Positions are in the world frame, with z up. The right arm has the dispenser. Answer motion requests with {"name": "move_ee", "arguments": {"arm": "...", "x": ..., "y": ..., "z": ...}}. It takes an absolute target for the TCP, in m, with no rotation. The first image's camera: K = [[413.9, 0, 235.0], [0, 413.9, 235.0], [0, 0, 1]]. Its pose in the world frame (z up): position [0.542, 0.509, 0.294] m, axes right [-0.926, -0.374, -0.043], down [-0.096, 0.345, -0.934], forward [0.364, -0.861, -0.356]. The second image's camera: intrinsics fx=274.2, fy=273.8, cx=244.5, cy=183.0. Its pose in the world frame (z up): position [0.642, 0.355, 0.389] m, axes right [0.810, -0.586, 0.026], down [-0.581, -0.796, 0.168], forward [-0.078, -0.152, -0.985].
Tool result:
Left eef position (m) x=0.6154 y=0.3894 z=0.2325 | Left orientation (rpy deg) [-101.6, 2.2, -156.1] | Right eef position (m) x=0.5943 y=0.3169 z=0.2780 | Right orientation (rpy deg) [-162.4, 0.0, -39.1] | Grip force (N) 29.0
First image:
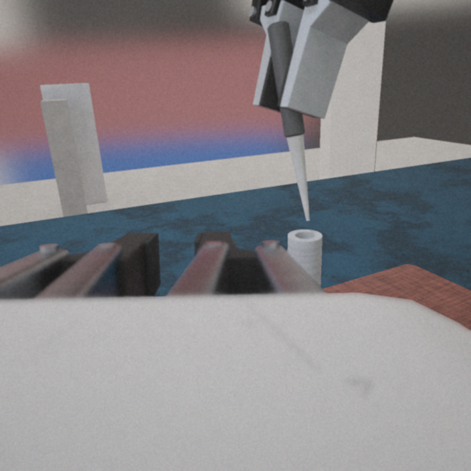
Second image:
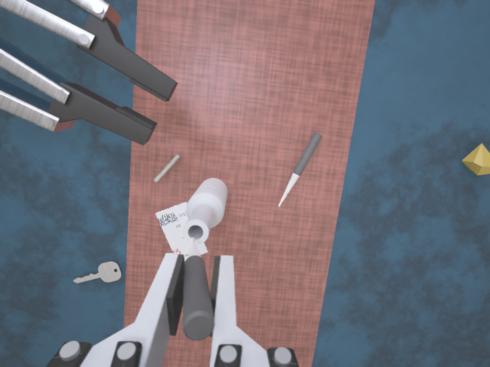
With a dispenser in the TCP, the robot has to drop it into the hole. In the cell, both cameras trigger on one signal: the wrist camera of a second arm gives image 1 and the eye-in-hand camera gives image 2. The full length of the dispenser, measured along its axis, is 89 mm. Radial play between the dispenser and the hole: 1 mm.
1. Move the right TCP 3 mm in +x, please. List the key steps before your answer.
Now at x=0.5943 y=0.3169 z=0.2780
Move by x=0.0030 y=0.0000 z=0.0000
x: 0.5943 + 0.0030 = 0.5973
y: 0.3169 + 0.0000 = 0.3169
z: 0.2780 + 0.0000 = 0.2780
=> {"name": "move_ee", "arguments": {"arm": "right", "x": 0.5973, "y": 0.3169, "z": 0.2780}}
